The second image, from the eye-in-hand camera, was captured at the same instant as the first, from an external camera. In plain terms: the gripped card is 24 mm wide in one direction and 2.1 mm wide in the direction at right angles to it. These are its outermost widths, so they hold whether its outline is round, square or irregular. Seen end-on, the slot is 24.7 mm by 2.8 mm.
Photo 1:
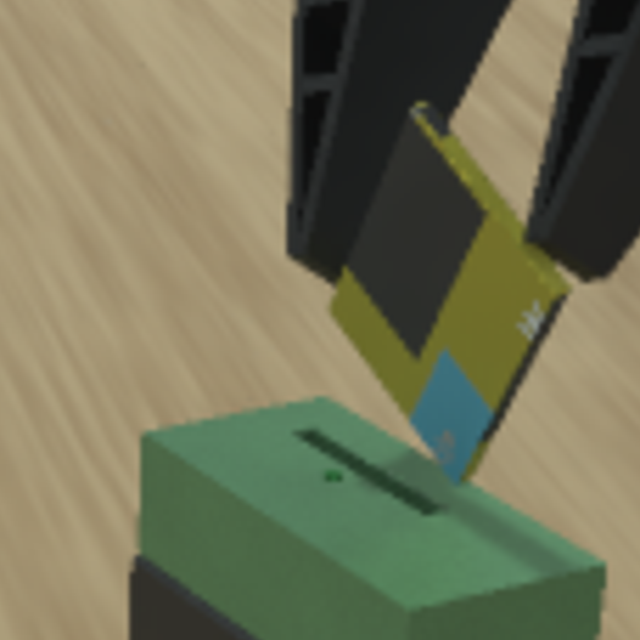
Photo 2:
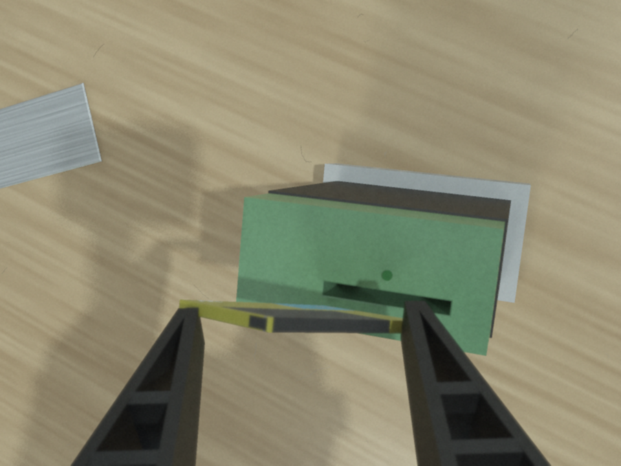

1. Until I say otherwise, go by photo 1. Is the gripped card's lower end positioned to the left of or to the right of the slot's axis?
Right

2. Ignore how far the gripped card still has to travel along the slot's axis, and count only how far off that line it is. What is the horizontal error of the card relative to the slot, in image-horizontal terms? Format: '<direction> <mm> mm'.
right 2.5 mm

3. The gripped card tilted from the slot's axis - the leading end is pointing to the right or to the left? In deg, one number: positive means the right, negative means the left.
-13

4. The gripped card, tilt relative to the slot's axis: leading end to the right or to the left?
Left

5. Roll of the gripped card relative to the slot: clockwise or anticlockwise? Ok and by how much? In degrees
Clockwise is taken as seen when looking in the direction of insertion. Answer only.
6 degrees anticlockwise

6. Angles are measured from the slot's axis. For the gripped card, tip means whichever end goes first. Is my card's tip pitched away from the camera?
Yes.

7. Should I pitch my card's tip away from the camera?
No.
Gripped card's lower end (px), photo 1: (398, 394)
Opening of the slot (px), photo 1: (368, 470)
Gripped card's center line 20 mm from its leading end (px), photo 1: (454, 274)
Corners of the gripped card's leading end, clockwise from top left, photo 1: (326, 311), (342, 304), (471, 480), (455, 487)
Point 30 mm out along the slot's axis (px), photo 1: (390, 187)
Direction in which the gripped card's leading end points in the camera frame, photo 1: [-0.16, 0.44, 0.88]
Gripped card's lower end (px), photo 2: (368, 318)
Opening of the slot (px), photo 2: (384, 298)
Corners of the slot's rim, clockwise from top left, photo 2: (323, 281), (451, 301), (449, 315), (322, 295)
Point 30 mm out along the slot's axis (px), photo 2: (346, 338)
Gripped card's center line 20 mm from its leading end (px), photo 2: (282, 316)
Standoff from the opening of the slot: 8.3 mm
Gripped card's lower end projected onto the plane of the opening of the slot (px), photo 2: (377, 308)
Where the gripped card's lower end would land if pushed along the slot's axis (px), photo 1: (392, 470)
